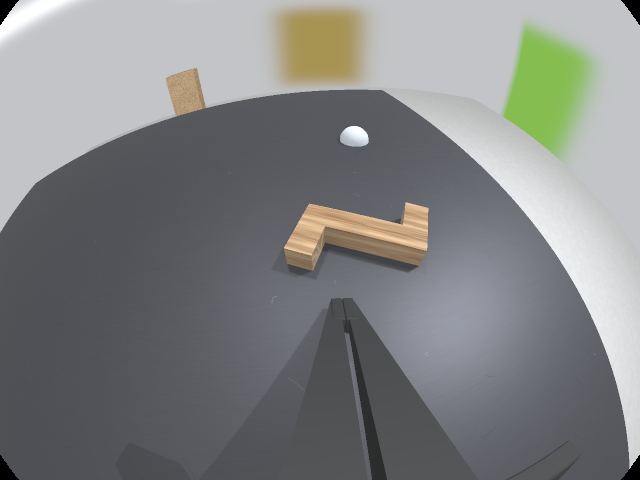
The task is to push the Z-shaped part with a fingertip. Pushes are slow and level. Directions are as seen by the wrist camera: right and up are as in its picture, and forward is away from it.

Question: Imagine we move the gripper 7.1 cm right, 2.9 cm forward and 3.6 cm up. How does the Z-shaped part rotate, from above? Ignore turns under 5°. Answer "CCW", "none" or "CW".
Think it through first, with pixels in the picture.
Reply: The push goes from (341, 304) to (429, 245).
In the picture, it goes mostly right.
The center of mass is at (363, 233).
The push's line passes below the center of mass.
Pushing right, below the center of mass, turns it counterclockwise.
Answer: CCW
